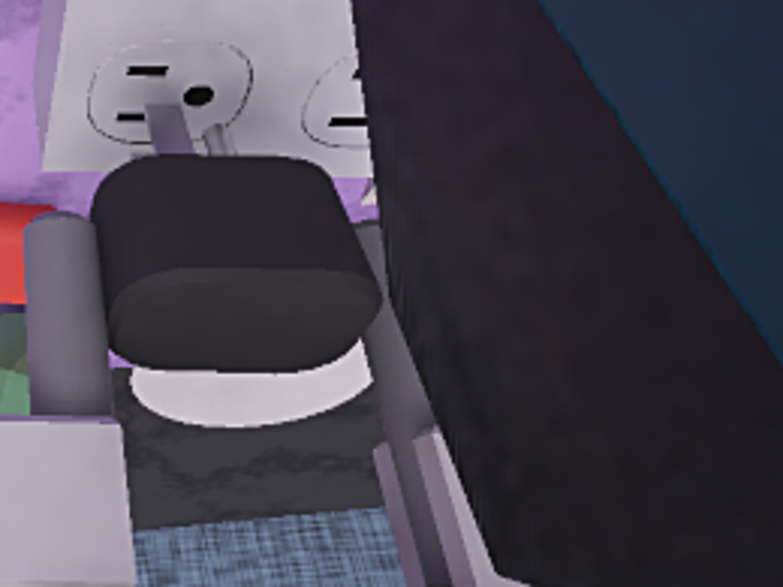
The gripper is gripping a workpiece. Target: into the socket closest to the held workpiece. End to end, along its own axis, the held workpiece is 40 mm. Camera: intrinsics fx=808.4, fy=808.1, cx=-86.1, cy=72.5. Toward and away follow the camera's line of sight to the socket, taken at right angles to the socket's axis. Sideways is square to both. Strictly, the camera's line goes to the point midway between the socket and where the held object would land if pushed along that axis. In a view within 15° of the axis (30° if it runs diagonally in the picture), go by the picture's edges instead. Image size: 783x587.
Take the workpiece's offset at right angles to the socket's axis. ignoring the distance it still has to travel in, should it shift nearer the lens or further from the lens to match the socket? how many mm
further from the lens, 1.6 mm
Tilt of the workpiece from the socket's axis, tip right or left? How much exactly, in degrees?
0°
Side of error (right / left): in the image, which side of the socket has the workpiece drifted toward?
Right
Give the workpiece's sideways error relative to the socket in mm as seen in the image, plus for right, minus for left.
+0.8 mm
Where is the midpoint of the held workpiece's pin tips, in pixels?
(182, 130)
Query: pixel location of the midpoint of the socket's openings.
(167, 95)
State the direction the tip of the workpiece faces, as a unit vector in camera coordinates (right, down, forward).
[0.03, -0.68, 0.73]
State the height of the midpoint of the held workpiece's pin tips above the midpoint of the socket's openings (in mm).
10.9
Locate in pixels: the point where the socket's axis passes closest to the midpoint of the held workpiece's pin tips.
(179, 136)
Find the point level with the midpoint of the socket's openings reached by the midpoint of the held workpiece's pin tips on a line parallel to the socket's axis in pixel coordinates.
(170, 88)
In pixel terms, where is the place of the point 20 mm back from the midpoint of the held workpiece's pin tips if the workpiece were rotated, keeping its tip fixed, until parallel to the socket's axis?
(208, 219)
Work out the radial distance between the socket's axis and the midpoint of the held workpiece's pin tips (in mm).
1.8
